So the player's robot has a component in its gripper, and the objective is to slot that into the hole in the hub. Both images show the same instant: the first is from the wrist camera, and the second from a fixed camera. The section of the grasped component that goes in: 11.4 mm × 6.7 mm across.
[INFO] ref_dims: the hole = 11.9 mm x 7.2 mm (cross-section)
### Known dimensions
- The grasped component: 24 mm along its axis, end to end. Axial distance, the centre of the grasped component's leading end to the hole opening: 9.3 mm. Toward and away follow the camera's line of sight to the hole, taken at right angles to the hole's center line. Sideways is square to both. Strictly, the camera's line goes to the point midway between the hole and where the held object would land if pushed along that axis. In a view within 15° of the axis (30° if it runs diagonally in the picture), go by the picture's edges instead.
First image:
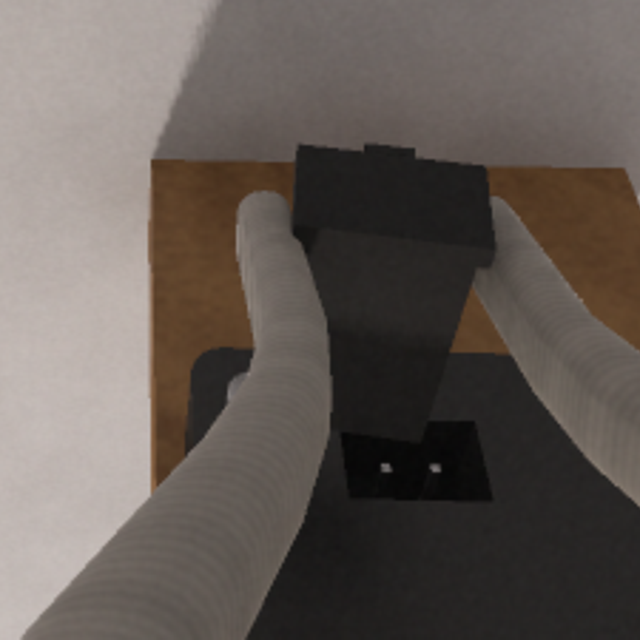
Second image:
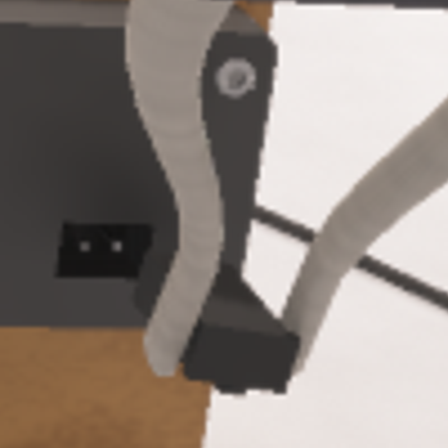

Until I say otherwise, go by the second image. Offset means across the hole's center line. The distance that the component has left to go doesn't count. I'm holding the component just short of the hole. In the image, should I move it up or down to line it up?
up

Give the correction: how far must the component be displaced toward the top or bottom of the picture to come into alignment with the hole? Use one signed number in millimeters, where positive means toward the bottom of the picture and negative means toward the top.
-1 mm

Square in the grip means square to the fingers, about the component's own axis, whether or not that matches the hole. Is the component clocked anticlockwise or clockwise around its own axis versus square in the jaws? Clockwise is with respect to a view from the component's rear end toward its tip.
clockwise

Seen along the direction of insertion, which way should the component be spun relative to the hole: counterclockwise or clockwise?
It should be spun counterclockwise.

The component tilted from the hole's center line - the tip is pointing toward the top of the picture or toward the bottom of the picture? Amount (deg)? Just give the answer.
0 degrees
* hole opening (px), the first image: (413, 459)
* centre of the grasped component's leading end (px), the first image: (345, 395)
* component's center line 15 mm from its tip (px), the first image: (372, 280)
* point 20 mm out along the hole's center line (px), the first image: (458, 319)
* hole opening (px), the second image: (104, 251)
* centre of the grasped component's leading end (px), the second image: (181, 281)
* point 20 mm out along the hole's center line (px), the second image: (153, 312)
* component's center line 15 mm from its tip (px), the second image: (219, 328)
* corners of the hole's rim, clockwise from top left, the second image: (62, 222), (154, 225), (146, 279), (54, 277)
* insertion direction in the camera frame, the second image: [-0.30, -0.32, 0.90]
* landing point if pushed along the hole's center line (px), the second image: (158, 253)
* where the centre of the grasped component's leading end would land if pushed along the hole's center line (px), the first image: (330, 456)

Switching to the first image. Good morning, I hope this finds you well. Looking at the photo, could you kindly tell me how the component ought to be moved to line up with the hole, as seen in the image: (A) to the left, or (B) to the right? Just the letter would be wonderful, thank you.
B

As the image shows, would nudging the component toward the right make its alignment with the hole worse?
No
